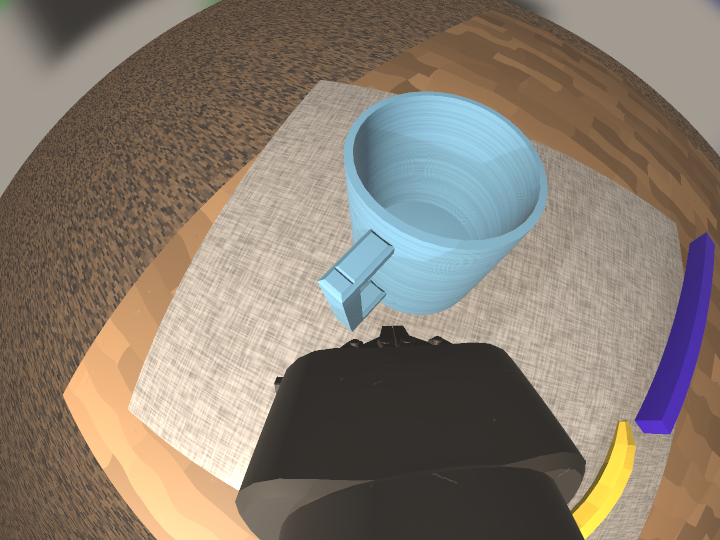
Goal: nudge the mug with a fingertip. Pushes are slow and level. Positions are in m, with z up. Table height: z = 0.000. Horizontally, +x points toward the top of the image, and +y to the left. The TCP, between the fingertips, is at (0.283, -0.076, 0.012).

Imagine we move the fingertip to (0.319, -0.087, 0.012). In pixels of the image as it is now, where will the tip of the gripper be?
(408, 279)

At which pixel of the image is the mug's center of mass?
(422, 229)

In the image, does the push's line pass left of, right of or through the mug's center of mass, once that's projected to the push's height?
Through it

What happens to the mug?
It slides along with almost no turn.
